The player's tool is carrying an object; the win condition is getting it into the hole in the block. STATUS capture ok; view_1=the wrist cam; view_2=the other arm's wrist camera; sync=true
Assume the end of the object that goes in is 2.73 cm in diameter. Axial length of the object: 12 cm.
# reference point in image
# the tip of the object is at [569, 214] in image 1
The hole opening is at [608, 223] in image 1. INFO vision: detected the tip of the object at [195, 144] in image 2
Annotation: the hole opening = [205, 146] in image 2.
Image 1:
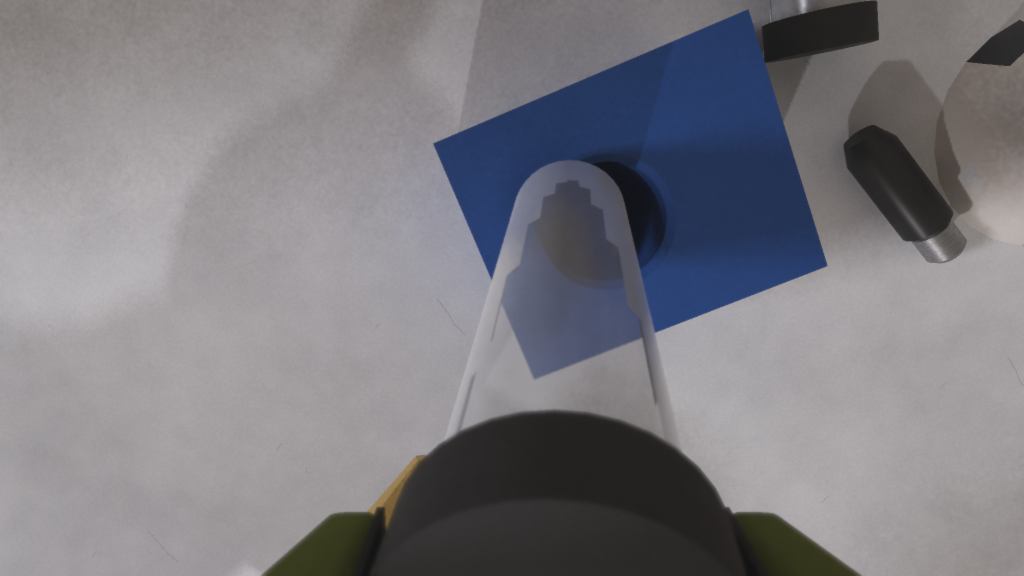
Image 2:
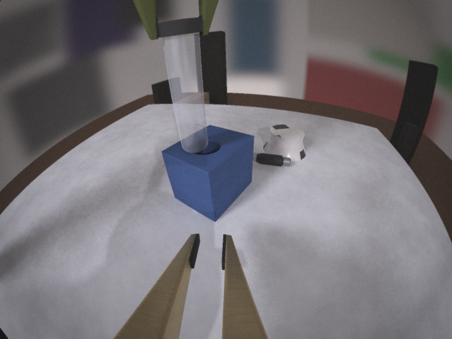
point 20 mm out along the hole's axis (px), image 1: [620, 234]
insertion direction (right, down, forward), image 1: [0.00, -0.23, 0.97]
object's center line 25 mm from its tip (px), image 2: [191, 124]
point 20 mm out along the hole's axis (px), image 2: [203, 128]
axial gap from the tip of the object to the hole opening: 4 mm
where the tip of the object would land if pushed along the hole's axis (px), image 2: [195, 148]
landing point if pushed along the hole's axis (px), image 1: [567, 212]
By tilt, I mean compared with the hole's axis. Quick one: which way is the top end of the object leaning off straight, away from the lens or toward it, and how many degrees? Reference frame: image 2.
Toward the lens, 12°
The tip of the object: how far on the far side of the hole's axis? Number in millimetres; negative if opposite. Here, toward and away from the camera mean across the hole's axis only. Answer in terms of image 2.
-1
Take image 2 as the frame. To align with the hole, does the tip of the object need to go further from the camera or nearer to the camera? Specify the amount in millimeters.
further, 1 mm
